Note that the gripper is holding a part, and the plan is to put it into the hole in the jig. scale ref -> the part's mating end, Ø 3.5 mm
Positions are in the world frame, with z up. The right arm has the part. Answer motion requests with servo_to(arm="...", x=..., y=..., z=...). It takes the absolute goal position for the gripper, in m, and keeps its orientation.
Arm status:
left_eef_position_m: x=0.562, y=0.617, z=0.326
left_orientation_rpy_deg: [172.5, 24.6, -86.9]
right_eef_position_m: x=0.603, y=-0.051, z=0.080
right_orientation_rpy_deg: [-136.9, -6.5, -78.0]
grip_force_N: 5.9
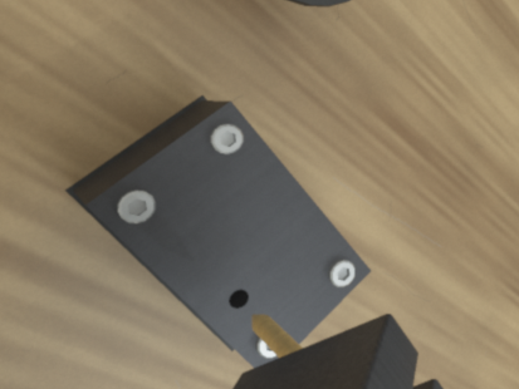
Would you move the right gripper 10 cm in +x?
servo_to(arm="right", x=0.703, y=-0.051, z=0.080)
